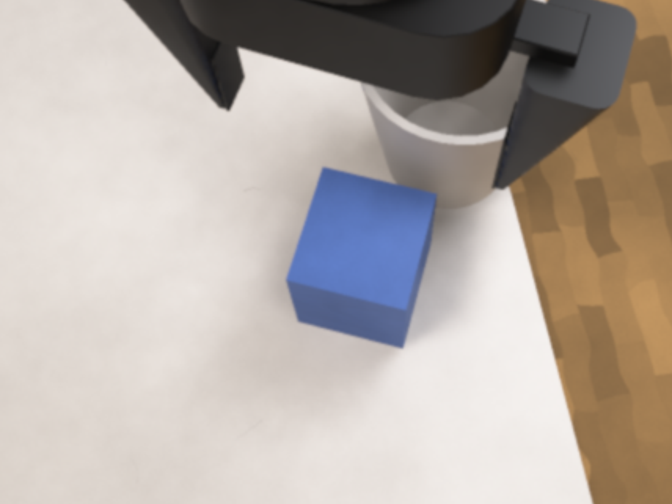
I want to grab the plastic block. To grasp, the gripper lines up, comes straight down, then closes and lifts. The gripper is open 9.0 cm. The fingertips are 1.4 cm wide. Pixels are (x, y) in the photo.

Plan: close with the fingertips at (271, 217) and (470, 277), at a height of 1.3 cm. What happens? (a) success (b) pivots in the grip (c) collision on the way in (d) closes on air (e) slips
a
